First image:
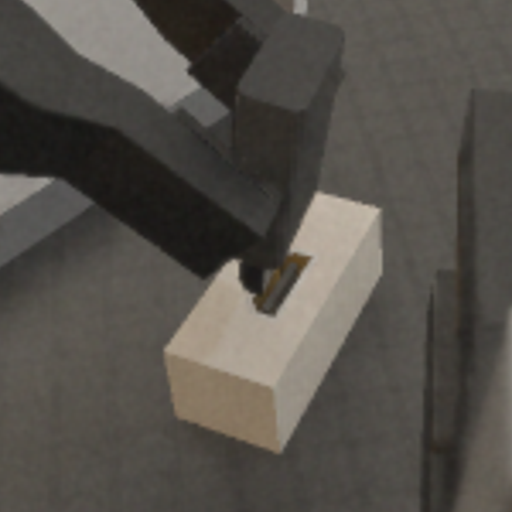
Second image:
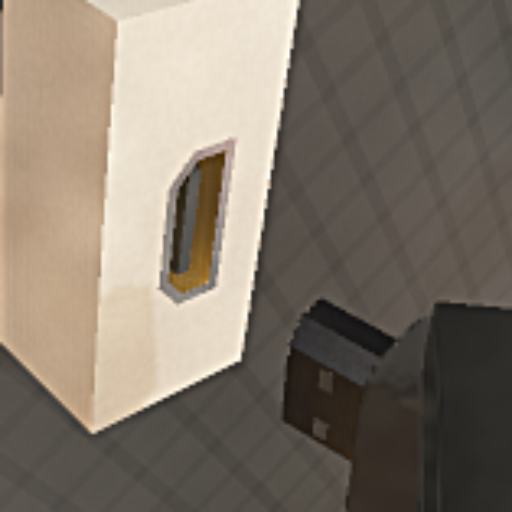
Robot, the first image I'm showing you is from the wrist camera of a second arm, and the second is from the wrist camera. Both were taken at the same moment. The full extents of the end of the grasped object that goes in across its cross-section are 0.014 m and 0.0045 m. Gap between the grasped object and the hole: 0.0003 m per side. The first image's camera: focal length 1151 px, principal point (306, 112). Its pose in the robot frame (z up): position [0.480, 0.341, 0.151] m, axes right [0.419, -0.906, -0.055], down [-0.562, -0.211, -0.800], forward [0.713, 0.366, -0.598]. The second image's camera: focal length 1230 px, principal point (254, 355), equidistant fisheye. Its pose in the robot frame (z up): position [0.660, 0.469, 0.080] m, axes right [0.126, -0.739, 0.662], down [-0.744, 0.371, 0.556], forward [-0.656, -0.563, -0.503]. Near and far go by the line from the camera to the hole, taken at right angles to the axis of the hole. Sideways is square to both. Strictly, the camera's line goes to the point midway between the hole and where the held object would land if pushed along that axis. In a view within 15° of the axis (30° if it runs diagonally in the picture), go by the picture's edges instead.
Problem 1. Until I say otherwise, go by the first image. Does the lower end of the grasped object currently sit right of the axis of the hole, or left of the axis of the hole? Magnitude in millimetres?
Left, 2 mm
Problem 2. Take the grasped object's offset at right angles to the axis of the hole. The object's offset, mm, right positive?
-2 mm
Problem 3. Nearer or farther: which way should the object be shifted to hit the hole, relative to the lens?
Farther
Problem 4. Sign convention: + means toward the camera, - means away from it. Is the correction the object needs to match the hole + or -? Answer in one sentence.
The correction is -.
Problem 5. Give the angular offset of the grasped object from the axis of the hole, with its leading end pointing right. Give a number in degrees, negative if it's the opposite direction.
-10
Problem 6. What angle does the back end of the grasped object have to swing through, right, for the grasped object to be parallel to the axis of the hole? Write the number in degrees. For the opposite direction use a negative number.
-10
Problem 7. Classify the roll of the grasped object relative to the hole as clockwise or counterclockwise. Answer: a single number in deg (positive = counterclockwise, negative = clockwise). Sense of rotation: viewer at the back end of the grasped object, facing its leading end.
7
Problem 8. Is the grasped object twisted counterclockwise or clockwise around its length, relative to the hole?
Counterclockwise
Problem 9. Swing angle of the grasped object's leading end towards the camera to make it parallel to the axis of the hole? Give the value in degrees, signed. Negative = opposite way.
5
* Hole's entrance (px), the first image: (279, 282)
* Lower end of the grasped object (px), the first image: (263, 260)
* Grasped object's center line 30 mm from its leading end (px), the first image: (285, 110)
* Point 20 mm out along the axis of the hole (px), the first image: (270, 189)
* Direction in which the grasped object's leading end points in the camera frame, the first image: [-0.13, 0.75, 0.64]
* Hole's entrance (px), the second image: (194, 227)
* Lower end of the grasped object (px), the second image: (298, 367)
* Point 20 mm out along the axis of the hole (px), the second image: (354, 353)
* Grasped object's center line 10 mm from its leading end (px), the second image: (393, 422)
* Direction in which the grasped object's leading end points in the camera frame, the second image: [-0.79, -0.46, 0.40]
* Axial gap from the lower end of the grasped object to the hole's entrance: 13 mm
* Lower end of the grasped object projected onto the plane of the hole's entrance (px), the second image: (203, 289)
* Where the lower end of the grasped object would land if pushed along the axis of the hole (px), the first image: (269, 319)
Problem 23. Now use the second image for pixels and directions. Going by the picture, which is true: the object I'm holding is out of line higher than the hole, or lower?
lower
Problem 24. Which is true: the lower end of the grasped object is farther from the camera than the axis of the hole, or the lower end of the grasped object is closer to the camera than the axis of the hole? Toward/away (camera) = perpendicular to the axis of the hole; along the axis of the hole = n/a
Farther
